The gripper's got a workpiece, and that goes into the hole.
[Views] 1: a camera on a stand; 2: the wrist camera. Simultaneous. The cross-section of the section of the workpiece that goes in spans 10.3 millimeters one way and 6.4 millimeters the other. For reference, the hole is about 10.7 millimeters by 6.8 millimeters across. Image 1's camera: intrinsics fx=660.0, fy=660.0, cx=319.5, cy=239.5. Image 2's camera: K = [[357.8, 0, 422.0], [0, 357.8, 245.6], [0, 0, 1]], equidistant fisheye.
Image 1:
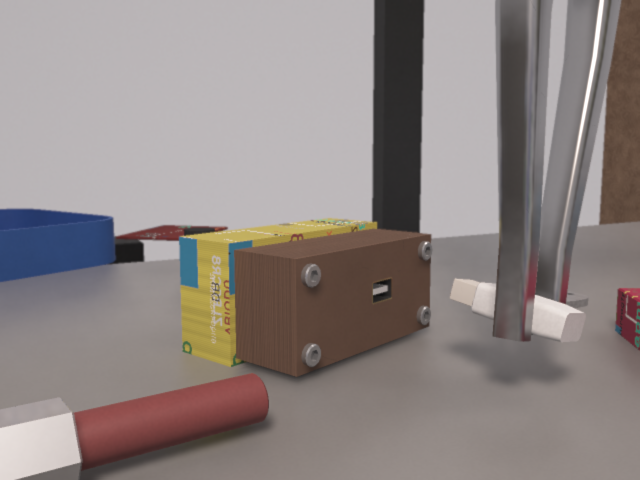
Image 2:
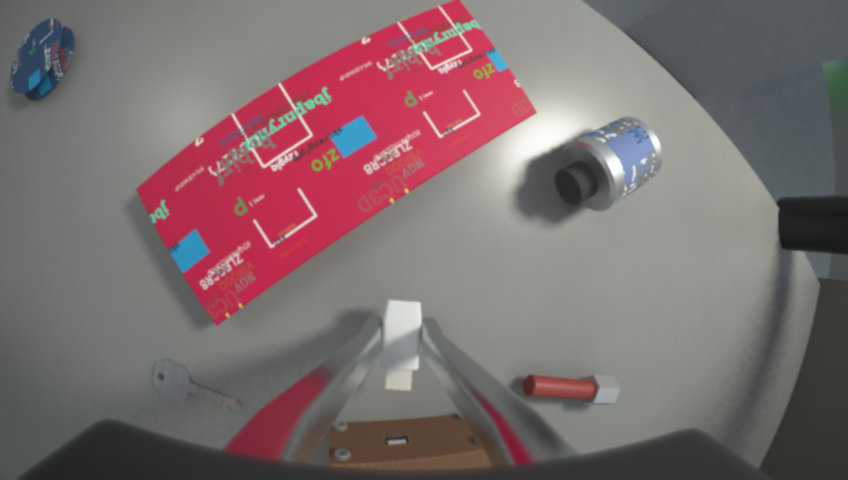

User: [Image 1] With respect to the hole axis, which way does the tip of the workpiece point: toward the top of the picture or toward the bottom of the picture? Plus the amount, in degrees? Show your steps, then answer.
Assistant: Tip at [460, 289]
30 mm back along its center line: [551, 319]
If it were straight, that would be at [556, 303]
The difference has a component of 16.7 px toward the bottom of the picture
At about 3.6 px/mm, that's 16.7 / 3.6 = 4.6 mm
Its back end leans asin(4.6 / 30) = 9° that way, so its tip points toward the top of the picture
Final answer: 9 deg up
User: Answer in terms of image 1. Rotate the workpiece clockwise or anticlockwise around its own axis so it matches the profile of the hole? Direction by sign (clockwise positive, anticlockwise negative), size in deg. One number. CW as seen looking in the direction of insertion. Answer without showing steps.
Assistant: -10
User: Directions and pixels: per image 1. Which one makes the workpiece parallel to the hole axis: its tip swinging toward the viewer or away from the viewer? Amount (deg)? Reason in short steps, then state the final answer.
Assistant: Tip at [460, 289]
30 mm back along its center line: [551, 319]
If it were straight, that would be at [556, 303]
The difference has a component of 1.7 px toward the viewer
At about 1.34 px/mm, that's 1.7 / 1.34 = 1.3 mm
Its back end leans asin(1.3 / 30) = 2° that way, so its tip points away from the viewer
Final answer: 2 deg toward
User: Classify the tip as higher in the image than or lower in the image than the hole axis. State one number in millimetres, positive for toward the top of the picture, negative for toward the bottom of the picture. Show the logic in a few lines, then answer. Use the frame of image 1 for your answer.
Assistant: Tip at [460, 289], hole at [382, 290]
Gap along the axis ≈ 29.2 mm
Pushed straight in, it lands at [383, 277]
Its miss has a component of 13.3 px toward the top of the picture
Scale that way ≈ 2.97 px/mm
Offset = 13.3 / 2.97 = 4.5 mm
Final answer: 4.5
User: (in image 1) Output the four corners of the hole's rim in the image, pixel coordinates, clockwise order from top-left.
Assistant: [372, 283], [391, 278], [391, 297], [372, 303]
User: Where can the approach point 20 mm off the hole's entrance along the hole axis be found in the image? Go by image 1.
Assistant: [433, 299]
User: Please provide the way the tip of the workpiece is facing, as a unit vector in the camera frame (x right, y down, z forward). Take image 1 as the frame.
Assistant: [-0.69, -0.23, 0.68]
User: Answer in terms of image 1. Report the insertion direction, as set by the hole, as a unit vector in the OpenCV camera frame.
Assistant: [-0.75, -0.09, 0.65]
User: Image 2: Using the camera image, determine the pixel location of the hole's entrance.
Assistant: [396, 439]
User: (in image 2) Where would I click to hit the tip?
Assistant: [397, 387]
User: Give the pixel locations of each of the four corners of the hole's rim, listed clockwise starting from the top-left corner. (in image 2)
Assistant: [384, 436], [407, 435], [410, 442], [386, 444]
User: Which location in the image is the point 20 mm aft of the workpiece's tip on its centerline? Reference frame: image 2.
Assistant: [400, 341]
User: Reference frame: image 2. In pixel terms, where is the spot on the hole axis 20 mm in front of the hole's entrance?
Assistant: [396, 402]
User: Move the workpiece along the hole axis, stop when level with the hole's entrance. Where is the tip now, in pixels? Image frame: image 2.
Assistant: [397, 445]
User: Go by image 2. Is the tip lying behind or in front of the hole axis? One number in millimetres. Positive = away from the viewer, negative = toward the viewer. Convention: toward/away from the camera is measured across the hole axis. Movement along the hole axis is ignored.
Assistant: -4.5
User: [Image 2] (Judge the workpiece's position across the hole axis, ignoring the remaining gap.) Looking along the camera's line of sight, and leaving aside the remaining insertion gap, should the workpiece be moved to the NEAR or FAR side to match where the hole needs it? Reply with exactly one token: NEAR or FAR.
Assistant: FAR
